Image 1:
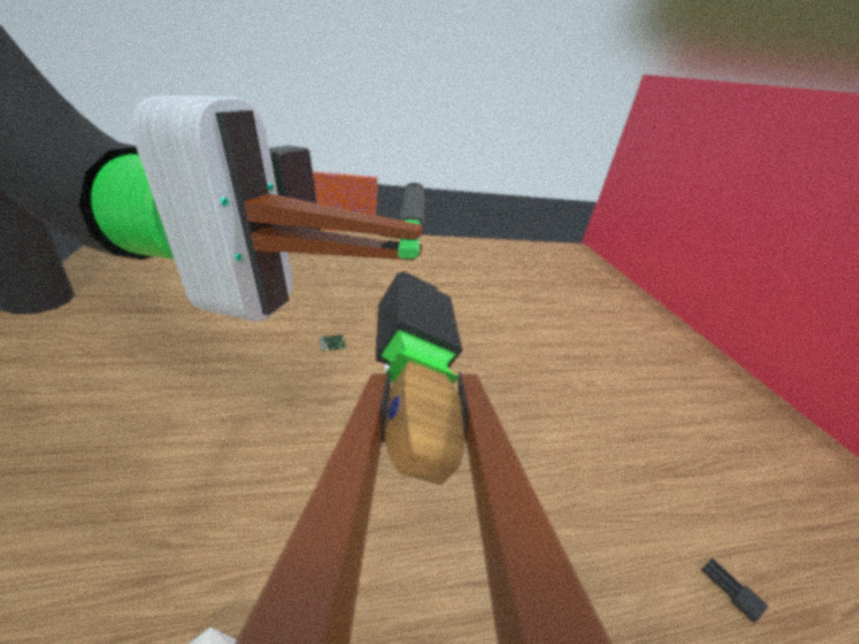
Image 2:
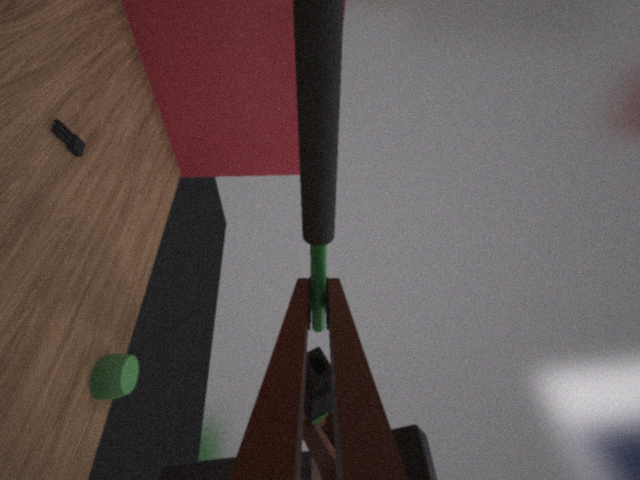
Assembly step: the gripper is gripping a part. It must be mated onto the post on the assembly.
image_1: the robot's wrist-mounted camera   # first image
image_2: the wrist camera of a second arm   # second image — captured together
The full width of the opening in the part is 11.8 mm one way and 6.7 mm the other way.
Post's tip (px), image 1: (408, 253)
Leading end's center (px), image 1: (413, 289)
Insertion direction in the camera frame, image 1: [-0.01, -0.51, 0.86]
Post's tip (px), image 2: (318, 321)
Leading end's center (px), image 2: (317, 364)
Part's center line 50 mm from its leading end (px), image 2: (312, 400)
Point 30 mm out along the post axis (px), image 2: (318, 358)
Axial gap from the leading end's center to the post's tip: 41.5 mm
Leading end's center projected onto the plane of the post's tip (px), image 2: (317, 315)
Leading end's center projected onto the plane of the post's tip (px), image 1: (415, 254)
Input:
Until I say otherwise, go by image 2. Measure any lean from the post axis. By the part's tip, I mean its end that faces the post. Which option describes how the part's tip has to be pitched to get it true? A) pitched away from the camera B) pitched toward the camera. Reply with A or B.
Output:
A
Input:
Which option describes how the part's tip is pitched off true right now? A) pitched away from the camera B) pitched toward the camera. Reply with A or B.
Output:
B
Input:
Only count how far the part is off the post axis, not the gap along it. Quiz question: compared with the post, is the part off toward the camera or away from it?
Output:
Away from it
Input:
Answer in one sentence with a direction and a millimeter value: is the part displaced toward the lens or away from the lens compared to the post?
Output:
It is displaced 3.6 mm away from the lens.
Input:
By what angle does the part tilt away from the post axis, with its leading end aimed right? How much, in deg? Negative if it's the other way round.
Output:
4
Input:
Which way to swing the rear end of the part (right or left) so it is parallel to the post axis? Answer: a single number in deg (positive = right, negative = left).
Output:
4
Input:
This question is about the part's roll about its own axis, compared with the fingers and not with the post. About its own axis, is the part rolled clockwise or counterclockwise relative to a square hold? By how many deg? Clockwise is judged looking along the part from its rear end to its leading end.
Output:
Clockwise, 30 degrees
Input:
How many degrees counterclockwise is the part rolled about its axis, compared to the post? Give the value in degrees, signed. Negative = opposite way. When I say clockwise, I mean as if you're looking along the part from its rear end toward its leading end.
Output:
-30
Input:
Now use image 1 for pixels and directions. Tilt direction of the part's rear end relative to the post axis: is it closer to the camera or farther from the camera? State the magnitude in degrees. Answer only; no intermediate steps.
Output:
Farther, 4 degrees
